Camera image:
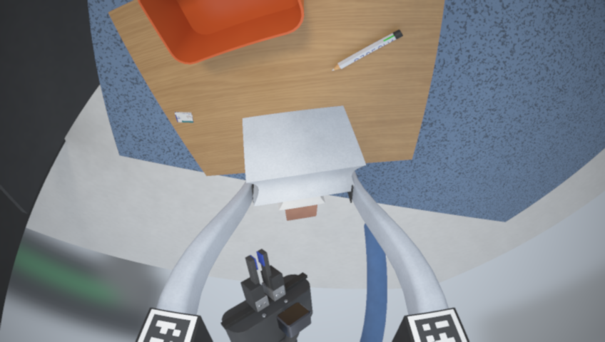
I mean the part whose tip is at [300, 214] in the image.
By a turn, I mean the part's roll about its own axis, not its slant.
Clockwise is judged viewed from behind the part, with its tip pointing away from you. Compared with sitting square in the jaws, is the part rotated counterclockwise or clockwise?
Counterclockwise
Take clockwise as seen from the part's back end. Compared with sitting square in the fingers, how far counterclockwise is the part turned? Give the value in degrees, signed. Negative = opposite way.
+10
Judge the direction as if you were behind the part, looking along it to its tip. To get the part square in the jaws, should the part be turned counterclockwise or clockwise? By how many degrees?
Clockwise, 10°
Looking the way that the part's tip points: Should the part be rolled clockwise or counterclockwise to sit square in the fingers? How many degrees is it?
Clockwise, 10°
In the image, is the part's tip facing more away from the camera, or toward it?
Away
